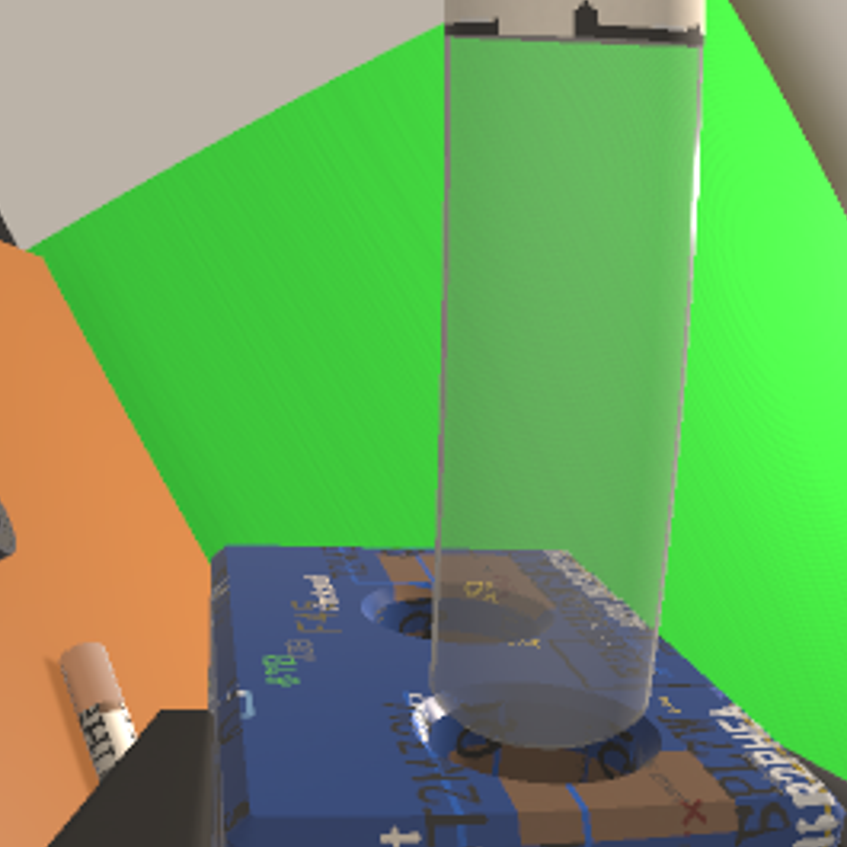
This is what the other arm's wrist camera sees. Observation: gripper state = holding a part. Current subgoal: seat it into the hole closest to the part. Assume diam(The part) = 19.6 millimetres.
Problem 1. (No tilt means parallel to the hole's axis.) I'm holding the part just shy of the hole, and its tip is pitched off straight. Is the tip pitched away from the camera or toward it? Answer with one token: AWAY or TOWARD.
AWAY
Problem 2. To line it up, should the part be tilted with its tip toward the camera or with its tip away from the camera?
Tilt it 9° with its tip toward the camera.
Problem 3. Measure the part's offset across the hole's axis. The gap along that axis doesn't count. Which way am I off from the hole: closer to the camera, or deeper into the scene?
Closer to the camera.
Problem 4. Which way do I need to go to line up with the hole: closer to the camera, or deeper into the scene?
Deeper into the scene.
